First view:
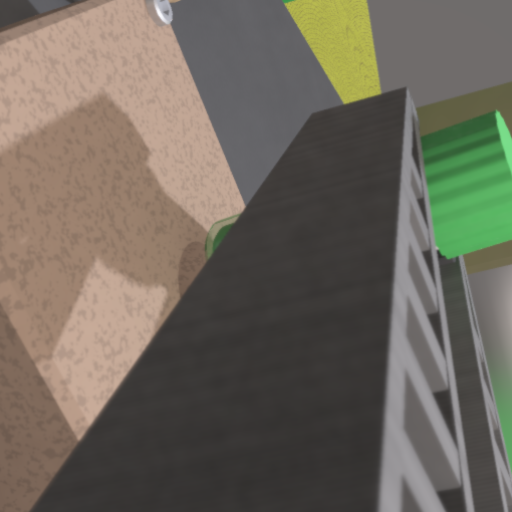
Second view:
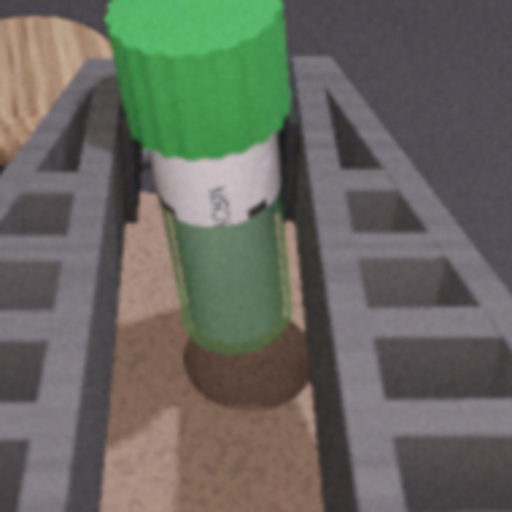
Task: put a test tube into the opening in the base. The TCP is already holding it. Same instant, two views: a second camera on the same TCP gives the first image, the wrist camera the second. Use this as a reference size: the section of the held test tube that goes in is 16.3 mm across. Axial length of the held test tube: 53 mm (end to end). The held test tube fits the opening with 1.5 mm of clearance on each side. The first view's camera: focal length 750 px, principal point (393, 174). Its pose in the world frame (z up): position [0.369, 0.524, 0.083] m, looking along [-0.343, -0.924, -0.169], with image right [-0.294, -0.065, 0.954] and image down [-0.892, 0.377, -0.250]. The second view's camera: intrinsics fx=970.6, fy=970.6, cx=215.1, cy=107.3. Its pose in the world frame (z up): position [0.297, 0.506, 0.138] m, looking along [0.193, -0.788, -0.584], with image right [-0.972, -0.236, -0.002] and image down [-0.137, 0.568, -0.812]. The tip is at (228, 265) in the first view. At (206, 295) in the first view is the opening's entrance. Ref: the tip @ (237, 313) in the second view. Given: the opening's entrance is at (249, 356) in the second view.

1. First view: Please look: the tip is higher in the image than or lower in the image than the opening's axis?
Higher
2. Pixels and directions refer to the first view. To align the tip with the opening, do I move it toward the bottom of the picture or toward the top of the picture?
Down
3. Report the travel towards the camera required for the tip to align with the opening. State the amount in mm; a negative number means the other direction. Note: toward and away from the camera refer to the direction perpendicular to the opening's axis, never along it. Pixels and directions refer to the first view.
2
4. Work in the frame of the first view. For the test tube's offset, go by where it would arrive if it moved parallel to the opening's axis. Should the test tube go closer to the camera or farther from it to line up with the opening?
Closer
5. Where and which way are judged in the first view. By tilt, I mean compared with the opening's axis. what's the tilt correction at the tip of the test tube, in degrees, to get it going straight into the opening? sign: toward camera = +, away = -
+5°
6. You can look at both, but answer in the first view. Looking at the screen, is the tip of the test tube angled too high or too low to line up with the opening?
Too low
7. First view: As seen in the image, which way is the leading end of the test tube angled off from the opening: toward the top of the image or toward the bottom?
bottom
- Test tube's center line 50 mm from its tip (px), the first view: (496, 177)
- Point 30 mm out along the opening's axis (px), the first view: (369, 255)
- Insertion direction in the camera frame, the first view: [-0.95, 0.25, 0.17]
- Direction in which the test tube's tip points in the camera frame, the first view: [-0.92, 0.31, 0.25]
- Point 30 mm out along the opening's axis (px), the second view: (253, 202)
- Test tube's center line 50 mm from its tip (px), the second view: (196, 30)
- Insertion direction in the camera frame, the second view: [0.00, 0.81, 0.58]
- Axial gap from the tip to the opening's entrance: 4 mm
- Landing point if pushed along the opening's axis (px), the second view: (237, 332)
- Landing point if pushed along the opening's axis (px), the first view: (207, 271)
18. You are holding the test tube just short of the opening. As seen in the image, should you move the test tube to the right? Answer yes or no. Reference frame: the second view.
Yes
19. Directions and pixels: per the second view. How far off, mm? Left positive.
2 mm
